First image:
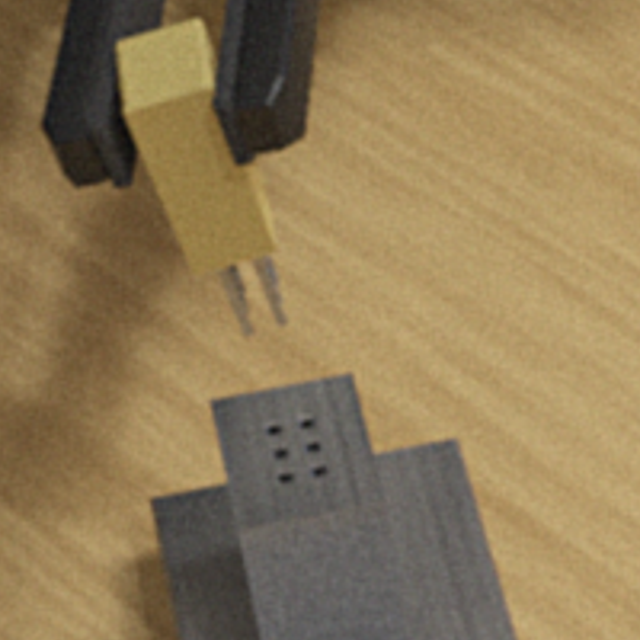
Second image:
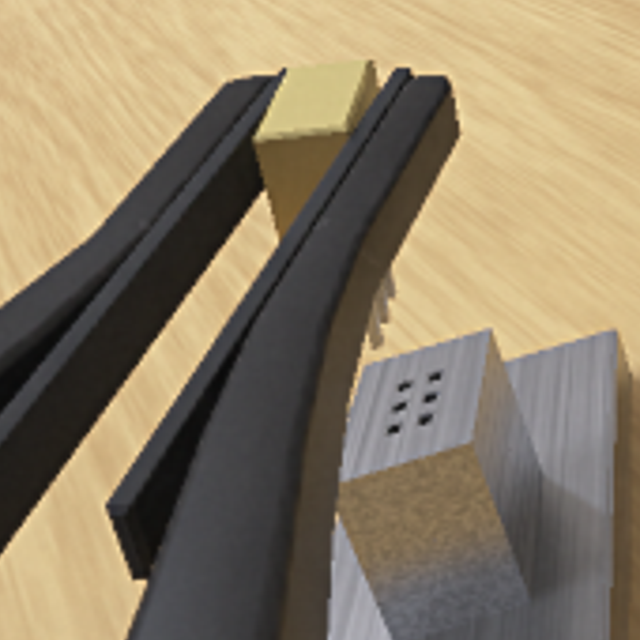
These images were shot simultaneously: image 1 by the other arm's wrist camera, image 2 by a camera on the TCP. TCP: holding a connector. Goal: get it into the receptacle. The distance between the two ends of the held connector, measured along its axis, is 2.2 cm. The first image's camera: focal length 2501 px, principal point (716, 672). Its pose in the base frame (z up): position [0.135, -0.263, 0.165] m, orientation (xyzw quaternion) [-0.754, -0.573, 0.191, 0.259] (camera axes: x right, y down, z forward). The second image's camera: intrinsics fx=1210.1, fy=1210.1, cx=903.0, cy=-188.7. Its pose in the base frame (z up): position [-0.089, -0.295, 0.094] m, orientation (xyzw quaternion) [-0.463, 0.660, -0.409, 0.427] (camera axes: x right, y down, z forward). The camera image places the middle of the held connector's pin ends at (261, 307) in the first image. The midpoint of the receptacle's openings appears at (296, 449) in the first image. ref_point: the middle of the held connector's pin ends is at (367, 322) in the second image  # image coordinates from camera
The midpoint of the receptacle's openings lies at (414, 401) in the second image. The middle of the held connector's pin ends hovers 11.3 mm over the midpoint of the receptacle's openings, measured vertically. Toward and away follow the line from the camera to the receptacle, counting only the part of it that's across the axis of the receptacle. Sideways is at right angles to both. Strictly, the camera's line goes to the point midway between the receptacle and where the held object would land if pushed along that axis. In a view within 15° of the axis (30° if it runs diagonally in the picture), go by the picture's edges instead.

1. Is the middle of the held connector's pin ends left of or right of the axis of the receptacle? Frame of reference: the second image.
Left
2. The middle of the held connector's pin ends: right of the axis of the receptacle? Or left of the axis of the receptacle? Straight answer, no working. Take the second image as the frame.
Left
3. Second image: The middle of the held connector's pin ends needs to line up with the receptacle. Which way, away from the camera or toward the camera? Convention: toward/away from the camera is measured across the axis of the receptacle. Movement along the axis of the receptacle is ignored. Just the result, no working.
Away
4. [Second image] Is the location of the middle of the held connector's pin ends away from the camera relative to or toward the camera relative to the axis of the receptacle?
Toward
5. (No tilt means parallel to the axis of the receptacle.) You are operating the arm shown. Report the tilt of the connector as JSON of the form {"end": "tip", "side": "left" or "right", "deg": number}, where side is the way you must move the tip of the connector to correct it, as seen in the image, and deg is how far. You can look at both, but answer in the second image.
{"end": "tip", "side": "right", "deg": 6}
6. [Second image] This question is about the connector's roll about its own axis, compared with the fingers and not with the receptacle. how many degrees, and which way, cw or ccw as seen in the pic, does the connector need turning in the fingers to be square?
11° cw
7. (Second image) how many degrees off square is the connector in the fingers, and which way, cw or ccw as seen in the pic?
11° ccw
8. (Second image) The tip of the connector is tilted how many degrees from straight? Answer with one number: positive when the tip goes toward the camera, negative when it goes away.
-10°
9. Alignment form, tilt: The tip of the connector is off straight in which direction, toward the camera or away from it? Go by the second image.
The tip is off straight by 10° away from the camera.
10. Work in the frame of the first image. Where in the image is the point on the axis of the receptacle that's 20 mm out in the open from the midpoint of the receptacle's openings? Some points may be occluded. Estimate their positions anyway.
(260, 254)
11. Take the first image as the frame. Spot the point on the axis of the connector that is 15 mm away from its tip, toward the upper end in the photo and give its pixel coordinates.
(193, 140)
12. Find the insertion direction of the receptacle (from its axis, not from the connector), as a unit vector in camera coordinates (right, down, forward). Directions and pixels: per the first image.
[-0.01, 0.61, 0.79]
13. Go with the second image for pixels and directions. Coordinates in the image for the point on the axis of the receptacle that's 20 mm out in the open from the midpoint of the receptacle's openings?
(337, 203)
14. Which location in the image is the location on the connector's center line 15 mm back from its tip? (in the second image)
(332, 168)
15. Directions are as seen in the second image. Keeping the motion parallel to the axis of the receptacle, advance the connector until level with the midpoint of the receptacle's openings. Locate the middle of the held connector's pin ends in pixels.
(411, 434)
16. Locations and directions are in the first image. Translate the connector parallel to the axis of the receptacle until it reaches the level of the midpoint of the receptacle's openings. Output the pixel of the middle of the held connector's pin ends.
(281, 413)
